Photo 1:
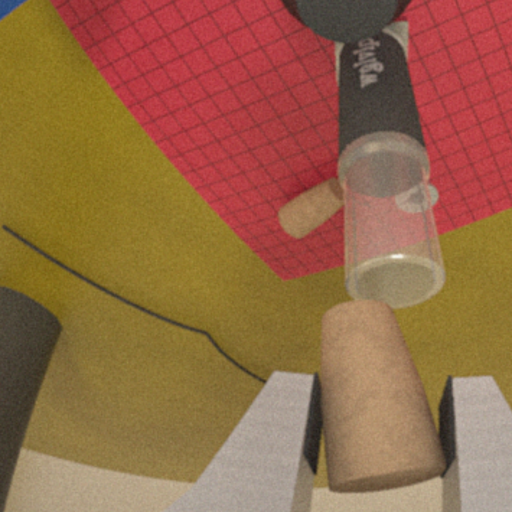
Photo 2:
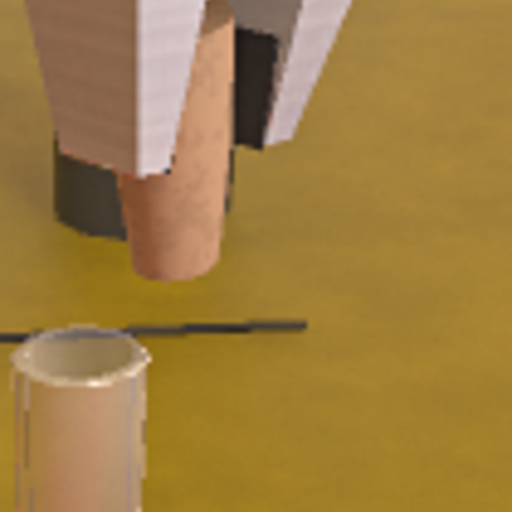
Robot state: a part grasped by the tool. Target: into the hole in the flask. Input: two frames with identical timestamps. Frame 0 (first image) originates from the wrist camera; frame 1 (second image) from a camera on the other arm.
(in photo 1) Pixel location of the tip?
[357, 317]
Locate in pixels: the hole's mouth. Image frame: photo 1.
[395, 284]
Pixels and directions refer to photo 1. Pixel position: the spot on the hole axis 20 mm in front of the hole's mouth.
[403, 357]
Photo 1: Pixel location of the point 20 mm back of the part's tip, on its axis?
[374, 407]
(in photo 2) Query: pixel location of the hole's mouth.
[79, 354]
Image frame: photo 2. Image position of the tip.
[175, 260]
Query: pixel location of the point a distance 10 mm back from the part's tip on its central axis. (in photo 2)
[173, 197]
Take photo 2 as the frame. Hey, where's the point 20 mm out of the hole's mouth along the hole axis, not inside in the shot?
[80, 234]
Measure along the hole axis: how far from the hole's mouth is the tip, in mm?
16 mm
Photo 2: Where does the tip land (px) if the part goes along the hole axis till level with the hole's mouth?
[170, 358]
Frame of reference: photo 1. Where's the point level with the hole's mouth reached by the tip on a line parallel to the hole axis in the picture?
[355, 255]
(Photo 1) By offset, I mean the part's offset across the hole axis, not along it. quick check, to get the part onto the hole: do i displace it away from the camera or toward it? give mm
away from the camera, 13 mm
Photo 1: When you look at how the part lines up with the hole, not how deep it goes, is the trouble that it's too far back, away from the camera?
No
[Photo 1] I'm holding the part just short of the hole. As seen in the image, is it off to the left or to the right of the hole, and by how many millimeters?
To the left, 9 mm
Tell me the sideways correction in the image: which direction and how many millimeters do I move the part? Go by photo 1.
Right, 9 mm
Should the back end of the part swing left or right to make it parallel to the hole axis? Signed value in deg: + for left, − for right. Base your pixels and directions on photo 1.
7
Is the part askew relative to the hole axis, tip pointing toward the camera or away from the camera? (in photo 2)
Away
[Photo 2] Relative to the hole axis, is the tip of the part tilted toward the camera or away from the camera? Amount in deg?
4° away
